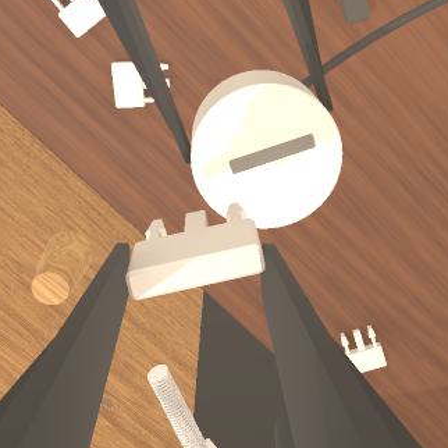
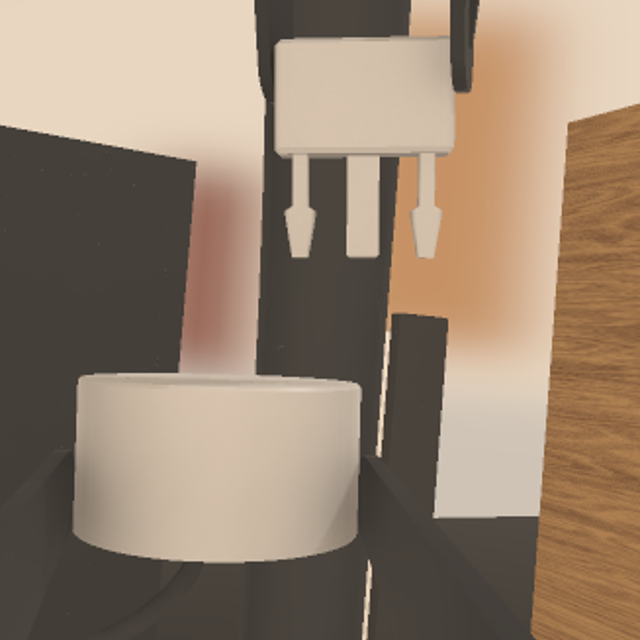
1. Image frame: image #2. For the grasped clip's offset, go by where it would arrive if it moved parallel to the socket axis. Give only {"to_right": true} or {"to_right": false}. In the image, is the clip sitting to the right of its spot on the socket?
{"to_right": true}

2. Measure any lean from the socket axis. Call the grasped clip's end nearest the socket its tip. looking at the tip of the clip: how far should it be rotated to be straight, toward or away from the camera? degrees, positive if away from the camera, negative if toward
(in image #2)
-4°

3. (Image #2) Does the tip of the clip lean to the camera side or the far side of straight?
It leans to the far side, by 4°.

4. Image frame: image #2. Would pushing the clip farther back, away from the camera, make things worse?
Yes

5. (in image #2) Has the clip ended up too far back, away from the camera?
Yes

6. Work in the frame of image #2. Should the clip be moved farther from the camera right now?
No
